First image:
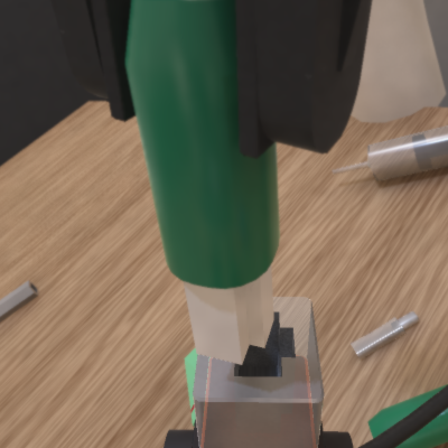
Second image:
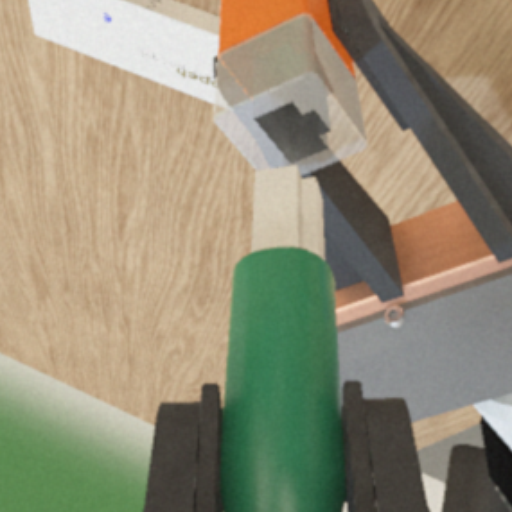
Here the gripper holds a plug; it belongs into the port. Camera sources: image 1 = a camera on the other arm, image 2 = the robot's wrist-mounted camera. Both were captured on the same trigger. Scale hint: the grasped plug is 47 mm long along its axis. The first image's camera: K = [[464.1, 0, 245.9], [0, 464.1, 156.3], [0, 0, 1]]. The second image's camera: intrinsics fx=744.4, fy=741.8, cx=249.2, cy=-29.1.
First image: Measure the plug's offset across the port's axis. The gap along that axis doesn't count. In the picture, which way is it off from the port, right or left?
left
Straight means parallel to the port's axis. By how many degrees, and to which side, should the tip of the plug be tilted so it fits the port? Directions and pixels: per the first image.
3° to the left
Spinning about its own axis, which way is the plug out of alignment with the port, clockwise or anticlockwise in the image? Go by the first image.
It's out clockwise.
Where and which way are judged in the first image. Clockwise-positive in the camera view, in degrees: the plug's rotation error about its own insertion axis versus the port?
17°
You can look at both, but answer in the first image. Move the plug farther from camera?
Yes
